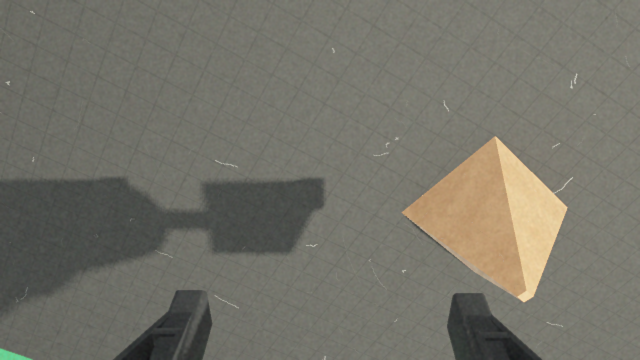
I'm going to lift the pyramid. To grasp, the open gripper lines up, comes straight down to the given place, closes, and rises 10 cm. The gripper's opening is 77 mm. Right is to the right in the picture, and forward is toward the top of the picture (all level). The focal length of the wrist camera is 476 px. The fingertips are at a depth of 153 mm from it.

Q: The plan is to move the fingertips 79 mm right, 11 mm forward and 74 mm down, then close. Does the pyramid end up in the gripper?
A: No

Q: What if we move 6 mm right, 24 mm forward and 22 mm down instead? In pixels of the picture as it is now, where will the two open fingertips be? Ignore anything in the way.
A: (233, 207) and (463, 208)
